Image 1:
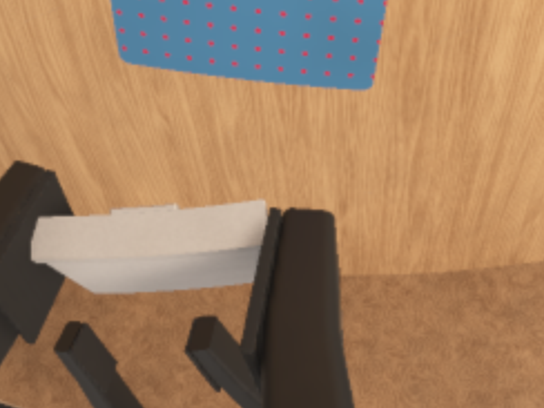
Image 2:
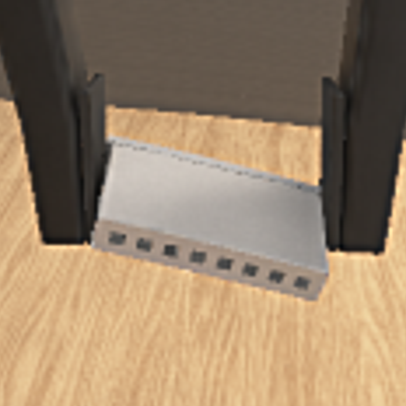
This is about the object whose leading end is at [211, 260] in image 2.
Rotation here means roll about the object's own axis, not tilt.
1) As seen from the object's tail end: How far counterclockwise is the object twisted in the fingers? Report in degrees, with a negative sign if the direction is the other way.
+15
